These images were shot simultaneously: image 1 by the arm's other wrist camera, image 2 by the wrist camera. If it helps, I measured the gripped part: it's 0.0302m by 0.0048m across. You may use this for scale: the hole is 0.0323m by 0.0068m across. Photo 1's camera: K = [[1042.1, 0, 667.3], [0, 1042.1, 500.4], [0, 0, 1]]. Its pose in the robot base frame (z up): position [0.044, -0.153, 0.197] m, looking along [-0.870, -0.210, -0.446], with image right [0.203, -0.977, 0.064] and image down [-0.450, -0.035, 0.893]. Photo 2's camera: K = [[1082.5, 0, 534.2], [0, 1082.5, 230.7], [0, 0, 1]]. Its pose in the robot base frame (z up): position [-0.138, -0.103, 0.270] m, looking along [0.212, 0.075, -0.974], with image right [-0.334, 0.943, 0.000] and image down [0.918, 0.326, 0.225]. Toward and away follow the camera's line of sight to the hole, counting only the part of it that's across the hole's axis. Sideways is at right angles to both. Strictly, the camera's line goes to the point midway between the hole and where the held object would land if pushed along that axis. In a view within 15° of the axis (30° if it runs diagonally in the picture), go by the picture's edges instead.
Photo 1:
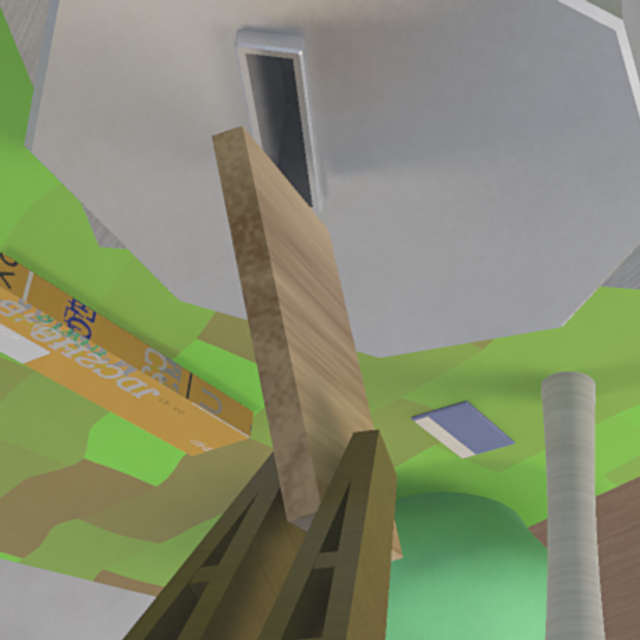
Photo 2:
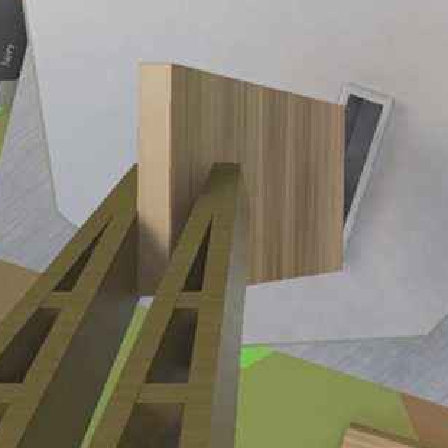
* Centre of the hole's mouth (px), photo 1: (281, 136)

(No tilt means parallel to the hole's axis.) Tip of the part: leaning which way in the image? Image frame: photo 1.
Left

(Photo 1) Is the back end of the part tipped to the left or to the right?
right
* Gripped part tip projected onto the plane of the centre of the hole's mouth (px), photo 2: (341, 178)

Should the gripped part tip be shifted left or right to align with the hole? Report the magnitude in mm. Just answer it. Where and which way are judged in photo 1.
0.0 mm
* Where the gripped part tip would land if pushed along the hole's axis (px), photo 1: (281, 136)
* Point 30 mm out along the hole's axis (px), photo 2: (310, 210)
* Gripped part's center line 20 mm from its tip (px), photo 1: (298, 295)

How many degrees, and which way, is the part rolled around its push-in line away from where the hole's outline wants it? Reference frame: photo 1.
19.5° counterclockwise.

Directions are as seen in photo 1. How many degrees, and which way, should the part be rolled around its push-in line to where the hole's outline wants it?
19.5° clockwise.
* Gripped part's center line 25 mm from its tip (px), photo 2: (273, 185)

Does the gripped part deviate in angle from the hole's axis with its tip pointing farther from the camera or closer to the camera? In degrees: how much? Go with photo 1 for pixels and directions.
4.1° closer

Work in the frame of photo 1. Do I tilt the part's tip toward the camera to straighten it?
No.
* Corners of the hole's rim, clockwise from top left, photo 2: (349, 93), (383, 105), (334, 259), (300, 248)
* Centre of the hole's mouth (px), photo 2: (341, 178)
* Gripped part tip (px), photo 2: (331, 188)
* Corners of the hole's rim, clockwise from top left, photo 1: (245, 52), (293, 58), (313, 207), (272, 203)
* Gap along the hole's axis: 10.6 mm
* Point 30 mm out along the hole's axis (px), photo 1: (261, 283)
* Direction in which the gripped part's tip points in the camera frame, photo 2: [0.19, -0.02, 0.98]
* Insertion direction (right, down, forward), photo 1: [-0.06, -0.89, 0.45]
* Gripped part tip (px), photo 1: (274, 186)
